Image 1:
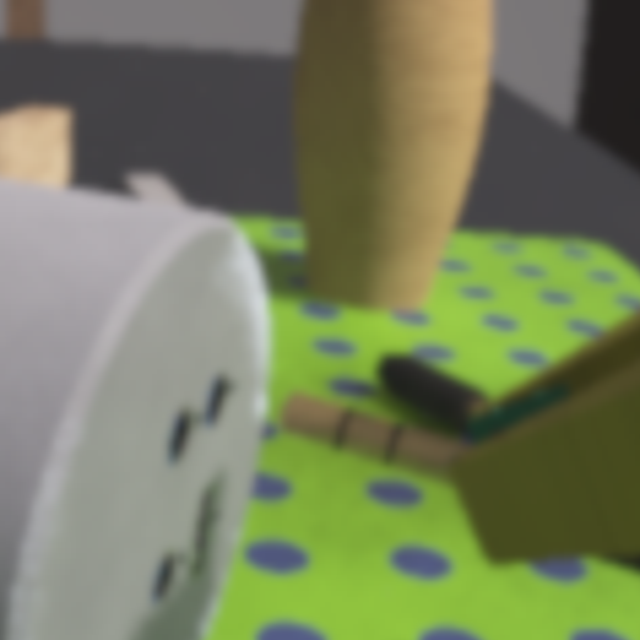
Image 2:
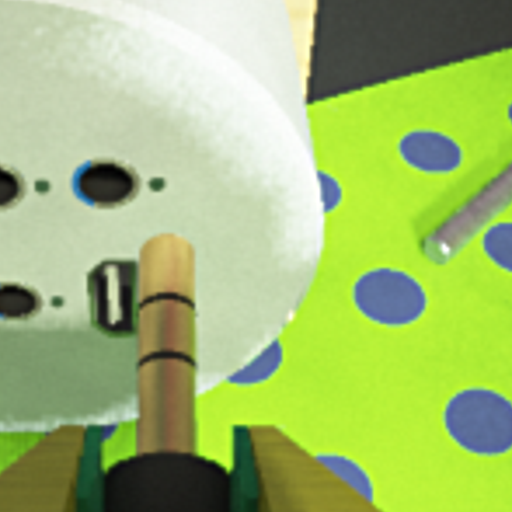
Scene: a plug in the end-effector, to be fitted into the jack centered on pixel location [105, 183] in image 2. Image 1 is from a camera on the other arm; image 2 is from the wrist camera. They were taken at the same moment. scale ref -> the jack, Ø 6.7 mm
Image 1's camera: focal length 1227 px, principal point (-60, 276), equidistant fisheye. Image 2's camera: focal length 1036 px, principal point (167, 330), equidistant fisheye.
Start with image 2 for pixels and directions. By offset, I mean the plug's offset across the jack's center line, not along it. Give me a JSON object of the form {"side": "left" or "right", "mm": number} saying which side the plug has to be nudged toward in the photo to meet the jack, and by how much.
{"side": "left", "mm": 7}
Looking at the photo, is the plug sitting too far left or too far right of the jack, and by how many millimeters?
Too far right, 7 mm
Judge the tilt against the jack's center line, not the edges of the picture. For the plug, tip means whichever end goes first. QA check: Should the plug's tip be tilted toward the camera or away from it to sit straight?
The tip should be tilted 5.0° away from the camera.
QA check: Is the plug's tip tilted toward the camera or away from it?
The tip is tilted 5.0° toward the camera.
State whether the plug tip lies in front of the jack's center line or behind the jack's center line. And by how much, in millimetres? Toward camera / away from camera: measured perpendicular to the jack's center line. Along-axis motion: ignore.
2 mm behind
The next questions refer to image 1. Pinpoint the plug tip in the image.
(284, 409)
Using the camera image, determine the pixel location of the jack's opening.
(216, 399)
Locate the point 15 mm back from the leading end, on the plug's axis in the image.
(381, 441)
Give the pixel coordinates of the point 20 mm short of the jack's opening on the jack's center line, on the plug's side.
(352, 431)
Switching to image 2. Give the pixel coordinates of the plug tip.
(167, 245)
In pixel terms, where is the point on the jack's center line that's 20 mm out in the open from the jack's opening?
(101, 312)
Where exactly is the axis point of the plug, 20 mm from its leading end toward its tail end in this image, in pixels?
(167, 394)
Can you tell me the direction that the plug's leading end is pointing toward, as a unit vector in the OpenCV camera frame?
[0.00, -0.83, 0.55]
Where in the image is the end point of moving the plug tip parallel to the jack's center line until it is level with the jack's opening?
(166, 197)
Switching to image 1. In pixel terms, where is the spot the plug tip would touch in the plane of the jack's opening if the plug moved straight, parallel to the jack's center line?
(232, 397)
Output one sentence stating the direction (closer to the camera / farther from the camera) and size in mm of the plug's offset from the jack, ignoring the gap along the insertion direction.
The plug is 8 mm farther from the camera.
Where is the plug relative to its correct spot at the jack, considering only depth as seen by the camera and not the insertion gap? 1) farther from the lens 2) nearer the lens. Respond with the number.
1
